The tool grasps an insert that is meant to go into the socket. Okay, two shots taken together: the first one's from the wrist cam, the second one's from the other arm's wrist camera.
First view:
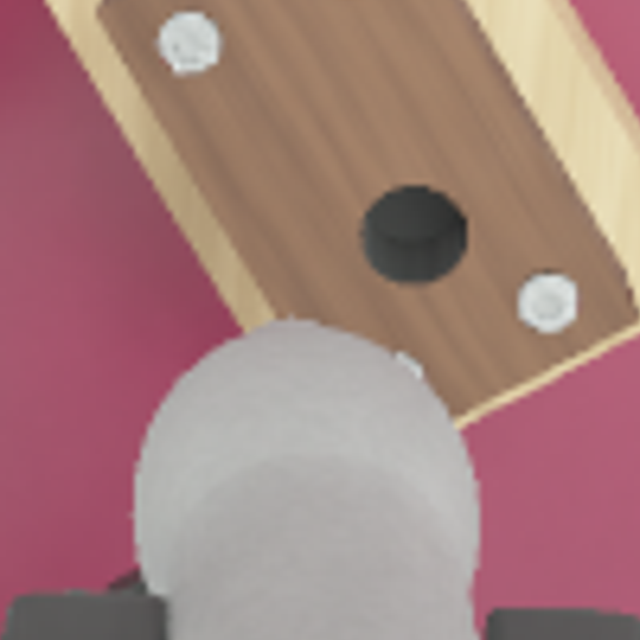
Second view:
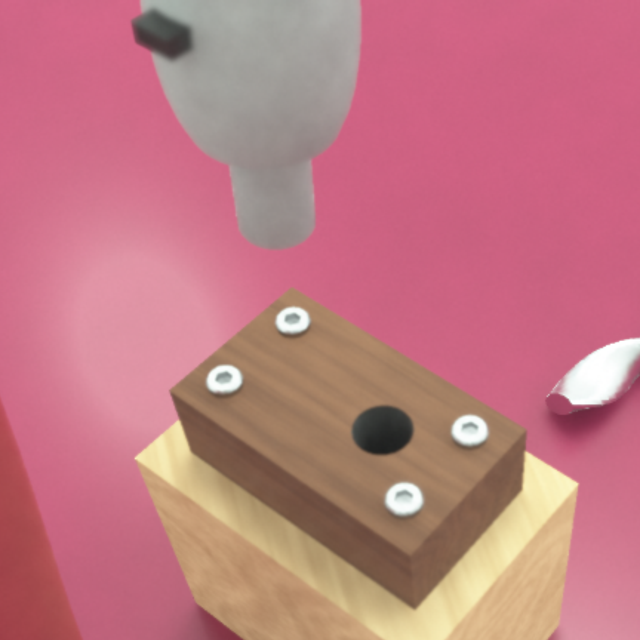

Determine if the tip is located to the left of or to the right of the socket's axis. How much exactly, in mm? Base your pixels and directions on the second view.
left, 8.7 mm
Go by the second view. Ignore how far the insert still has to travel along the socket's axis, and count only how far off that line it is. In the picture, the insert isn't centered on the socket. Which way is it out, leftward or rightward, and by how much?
Leftward, 8.7 mm
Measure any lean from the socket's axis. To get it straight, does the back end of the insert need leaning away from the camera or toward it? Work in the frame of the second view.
Toward the camera
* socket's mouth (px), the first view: (414, 235)
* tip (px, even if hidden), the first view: (290, 374)
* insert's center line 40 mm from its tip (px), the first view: (317, 615)
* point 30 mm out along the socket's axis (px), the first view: (421, 356)
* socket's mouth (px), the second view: (382, 430)
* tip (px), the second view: (277, 224)
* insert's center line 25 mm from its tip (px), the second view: (252, 7)
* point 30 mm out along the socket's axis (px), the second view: (365, 272)
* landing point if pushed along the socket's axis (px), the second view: (318, 440)
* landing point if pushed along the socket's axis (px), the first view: (304, 214)
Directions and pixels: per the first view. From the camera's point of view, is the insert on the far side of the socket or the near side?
The near side
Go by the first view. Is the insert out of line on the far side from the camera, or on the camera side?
On the camera side, 1.7 mm.
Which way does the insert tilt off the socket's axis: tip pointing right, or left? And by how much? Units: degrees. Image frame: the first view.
left, 3 degrees
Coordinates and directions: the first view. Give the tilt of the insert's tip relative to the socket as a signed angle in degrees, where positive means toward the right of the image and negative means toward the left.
-3°
